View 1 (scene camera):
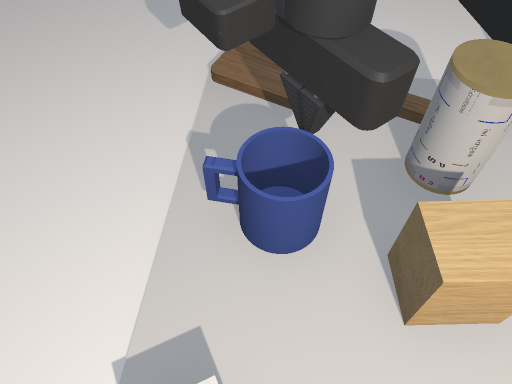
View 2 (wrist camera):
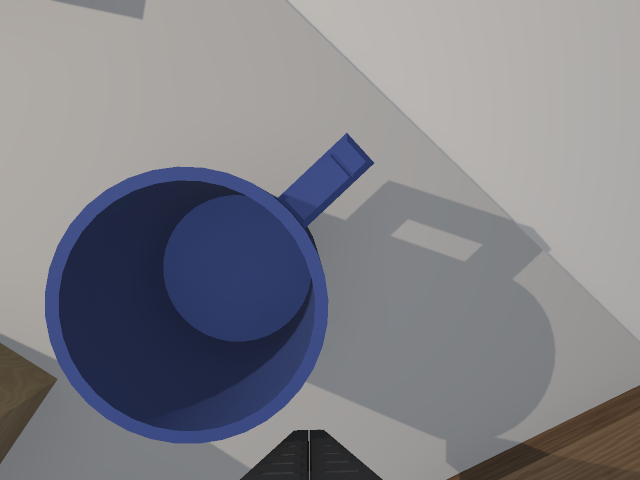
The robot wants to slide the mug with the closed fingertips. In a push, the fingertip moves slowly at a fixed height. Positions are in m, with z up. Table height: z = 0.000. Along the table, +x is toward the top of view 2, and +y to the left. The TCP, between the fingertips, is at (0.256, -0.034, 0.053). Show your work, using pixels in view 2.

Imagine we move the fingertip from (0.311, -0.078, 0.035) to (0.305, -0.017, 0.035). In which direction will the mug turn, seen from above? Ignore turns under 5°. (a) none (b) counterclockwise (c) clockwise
Center of mass: (236, 268)
Path: (424, 280) to (262, 297)
Looking along the push, its line passes 0.012 m left of the center of mass.
Pushing on the left turns it clockwise.
Answer: c
